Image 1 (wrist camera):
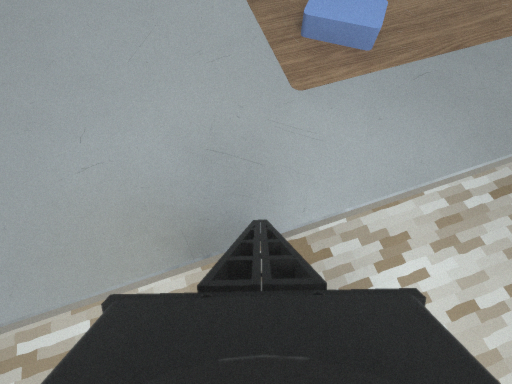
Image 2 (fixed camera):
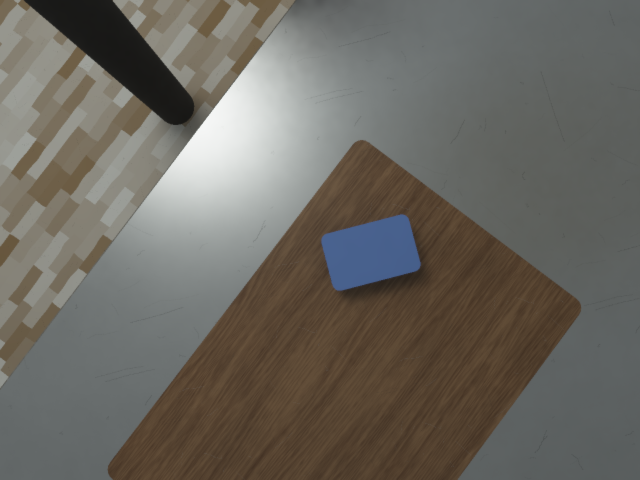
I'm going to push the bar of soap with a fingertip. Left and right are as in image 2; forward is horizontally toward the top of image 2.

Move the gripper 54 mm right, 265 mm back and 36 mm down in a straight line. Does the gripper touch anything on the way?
Yes
